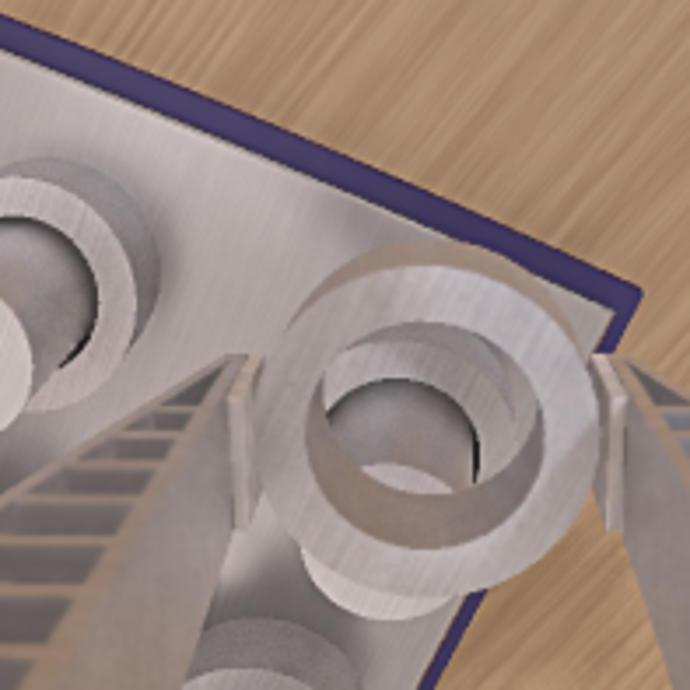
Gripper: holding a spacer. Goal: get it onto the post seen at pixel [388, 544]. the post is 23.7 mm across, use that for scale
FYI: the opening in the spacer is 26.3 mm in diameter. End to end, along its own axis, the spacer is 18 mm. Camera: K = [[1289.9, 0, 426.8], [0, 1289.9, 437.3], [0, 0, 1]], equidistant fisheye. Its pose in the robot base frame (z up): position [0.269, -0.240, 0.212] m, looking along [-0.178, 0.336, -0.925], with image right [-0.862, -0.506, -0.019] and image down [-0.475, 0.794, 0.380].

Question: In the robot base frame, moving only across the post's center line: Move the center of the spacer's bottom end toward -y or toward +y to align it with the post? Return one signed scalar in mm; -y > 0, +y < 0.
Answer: -24.4
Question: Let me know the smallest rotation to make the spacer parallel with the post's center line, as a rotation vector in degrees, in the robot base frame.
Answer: [-3, -3, 0]
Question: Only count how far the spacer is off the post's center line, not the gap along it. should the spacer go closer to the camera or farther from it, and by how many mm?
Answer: farther from the camera, 25.2 mm
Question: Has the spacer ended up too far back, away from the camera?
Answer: No
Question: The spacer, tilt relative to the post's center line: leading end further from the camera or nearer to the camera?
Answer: further
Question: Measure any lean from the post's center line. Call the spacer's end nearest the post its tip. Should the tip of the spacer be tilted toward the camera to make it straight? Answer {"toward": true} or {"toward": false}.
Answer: {"toward": true}
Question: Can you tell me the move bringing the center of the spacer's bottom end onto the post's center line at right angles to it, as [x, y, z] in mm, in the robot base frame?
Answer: [-7.5, 24.4, 0.0]
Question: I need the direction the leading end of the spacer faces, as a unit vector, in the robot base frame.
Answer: [-0.05, 0.05, -1.00]
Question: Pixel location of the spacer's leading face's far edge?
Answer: [418, 537]
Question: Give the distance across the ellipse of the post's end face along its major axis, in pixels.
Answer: 175
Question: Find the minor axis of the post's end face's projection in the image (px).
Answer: 154
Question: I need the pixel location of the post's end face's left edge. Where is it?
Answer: [301, 537]
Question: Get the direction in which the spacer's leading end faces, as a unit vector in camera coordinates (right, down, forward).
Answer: [0.04, -0.31, 0.95]
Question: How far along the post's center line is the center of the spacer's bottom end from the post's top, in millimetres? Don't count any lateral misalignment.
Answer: 8.2 mm
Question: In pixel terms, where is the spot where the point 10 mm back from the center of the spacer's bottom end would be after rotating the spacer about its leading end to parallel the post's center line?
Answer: [429, 424]
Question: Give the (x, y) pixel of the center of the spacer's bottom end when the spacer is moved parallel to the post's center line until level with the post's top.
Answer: [431, 371]
